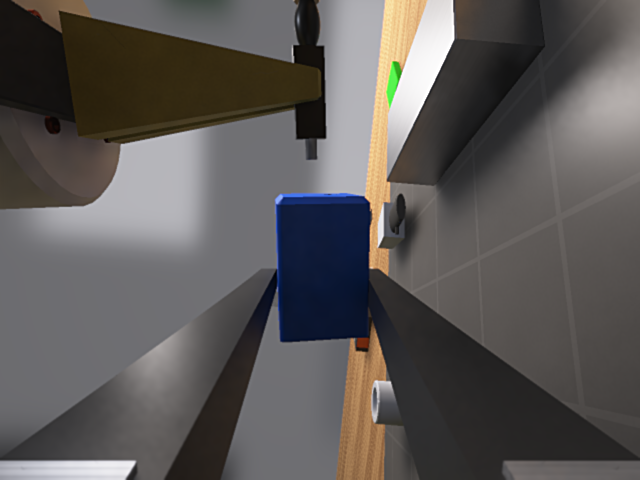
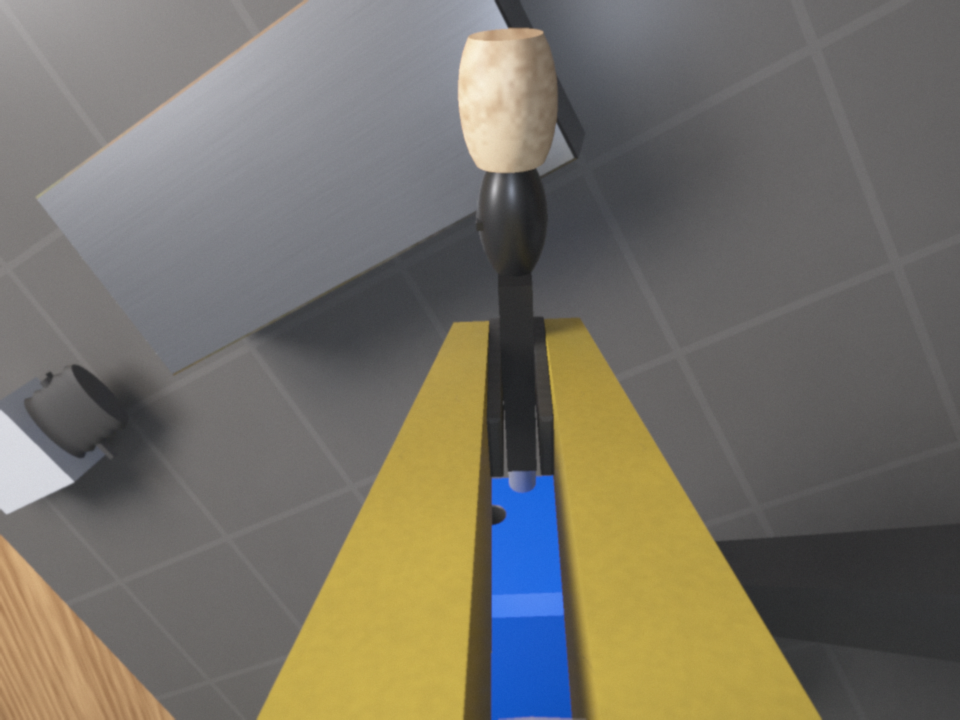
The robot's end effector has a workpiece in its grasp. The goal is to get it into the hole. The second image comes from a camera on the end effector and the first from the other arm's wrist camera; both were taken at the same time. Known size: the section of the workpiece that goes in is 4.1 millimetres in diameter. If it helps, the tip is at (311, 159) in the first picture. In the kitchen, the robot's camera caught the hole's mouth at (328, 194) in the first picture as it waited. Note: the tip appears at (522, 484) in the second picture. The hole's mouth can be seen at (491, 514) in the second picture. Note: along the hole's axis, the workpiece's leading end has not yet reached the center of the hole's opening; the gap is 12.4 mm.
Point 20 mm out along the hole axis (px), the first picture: (328, 139)
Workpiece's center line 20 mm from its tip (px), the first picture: (309, 99)
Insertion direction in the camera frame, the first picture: [0.01, 0.99, 0.17]
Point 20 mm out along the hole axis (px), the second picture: (481, 419)
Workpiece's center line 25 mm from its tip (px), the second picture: (517, 344)
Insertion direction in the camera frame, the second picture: [0.09, 0.86, 0.51]
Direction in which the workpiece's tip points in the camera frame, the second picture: [0.06, 0.85, 0.53]
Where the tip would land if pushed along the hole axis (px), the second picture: (527, 542)
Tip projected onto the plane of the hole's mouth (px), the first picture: (311, 195)
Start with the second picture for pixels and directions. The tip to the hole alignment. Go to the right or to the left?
Left
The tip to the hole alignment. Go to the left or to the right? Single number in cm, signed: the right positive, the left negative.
-0.54
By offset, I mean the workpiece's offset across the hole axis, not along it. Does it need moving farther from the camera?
Yes.
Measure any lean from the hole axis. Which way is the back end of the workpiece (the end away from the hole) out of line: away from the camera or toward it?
Toward it
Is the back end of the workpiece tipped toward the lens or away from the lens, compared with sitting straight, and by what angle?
Toward the lens, 2°
